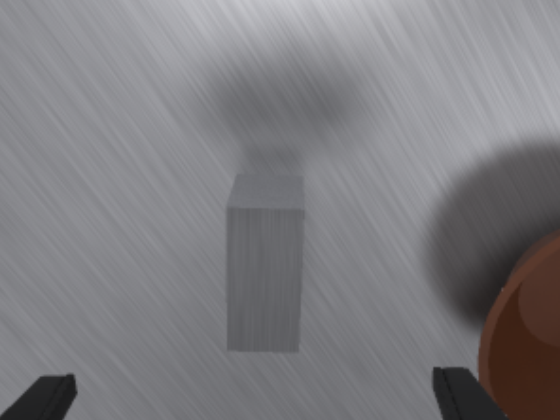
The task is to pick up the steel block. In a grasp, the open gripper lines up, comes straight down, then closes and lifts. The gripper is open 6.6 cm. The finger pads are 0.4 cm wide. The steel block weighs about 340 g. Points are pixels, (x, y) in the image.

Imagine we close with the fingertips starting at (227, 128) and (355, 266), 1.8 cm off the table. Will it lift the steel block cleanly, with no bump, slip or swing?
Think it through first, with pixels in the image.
Way in: clear.
The fingers overlap it by 1.6 cm from their tips.
They meet a corner or a slope.
That's too steep for friction to hold.
Answer: No.
